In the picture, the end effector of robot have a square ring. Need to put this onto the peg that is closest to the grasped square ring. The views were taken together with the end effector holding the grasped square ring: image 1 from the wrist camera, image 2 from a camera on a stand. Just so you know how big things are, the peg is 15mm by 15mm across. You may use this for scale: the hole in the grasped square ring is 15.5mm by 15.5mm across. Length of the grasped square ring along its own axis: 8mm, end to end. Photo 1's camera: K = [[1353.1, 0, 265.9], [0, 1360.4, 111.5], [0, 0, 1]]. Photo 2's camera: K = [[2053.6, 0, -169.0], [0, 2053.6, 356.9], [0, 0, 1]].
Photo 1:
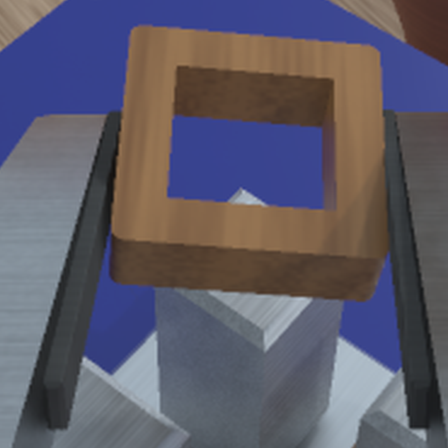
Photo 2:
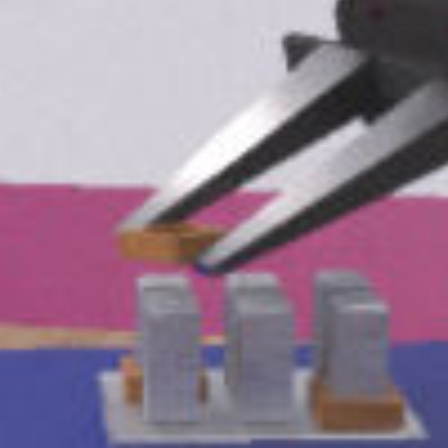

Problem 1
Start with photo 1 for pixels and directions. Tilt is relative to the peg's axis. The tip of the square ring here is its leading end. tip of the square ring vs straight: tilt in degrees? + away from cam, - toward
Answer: +3°

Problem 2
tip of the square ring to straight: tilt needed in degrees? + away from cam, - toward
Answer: -3°

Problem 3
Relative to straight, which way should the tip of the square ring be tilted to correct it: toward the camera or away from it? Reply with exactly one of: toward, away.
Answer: toward

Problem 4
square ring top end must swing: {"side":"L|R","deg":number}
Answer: {"side":"L","deg":5}

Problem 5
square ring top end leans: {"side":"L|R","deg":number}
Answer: {"side":"R","deg":5}

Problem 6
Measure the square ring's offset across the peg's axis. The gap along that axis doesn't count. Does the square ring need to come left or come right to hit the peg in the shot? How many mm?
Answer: Right, 1.1 mm

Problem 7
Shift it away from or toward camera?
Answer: Away

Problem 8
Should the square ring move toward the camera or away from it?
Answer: away
